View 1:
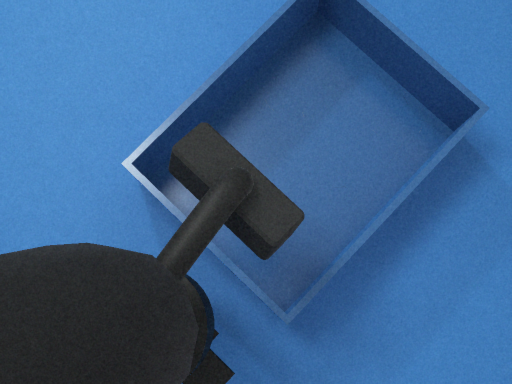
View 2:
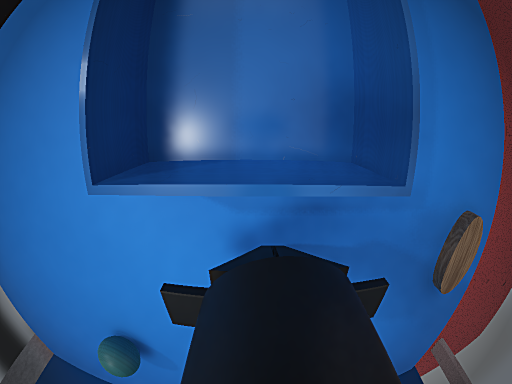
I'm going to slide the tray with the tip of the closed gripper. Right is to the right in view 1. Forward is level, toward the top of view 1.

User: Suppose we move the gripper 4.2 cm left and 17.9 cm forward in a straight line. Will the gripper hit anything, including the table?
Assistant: Yes.
